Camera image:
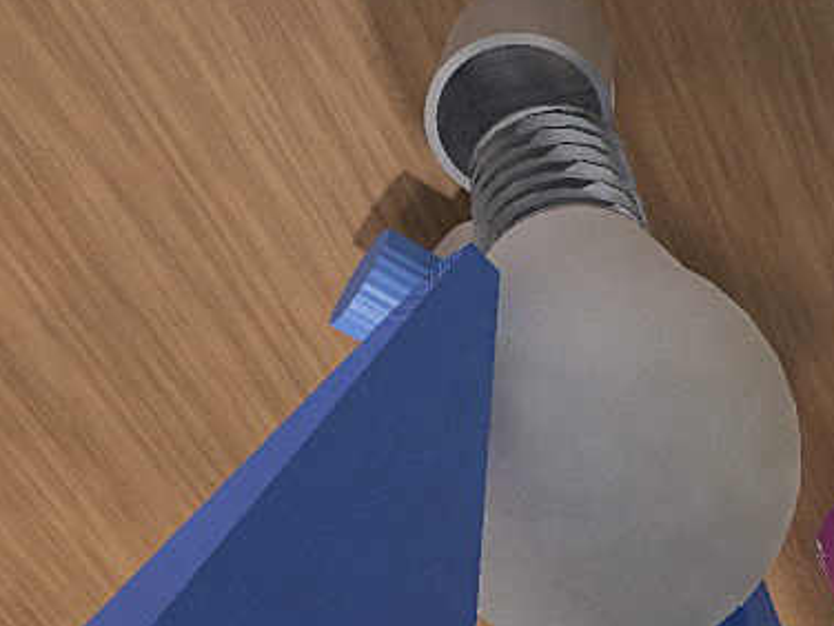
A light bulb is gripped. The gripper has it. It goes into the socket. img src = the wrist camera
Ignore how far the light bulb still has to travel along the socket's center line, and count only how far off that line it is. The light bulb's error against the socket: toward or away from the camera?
Away
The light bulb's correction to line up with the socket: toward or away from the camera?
Toward
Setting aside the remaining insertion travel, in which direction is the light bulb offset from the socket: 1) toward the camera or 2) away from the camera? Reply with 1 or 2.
2
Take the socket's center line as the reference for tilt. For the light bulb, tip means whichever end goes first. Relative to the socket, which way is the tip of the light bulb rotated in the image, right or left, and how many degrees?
Left, 11 degrees
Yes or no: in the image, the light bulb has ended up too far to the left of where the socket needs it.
No
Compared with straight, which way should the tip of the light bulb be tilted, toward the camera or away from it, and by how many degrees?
Away from the camera, 10°
